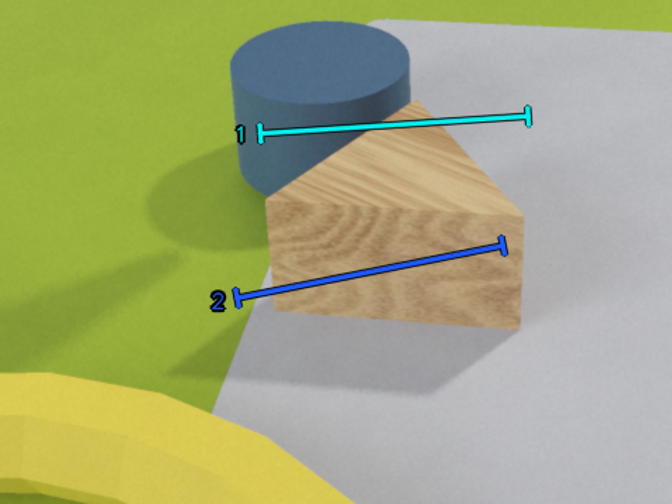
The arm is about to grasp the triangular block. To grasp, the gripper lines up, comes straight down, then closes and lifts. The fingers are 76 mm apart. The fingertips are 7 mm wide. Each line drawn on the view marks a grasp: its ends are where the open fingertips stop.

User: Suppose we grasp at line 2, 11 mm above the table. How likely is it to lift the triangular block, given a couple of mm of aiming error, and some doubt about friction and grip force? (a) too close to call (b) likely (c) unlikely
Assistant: b
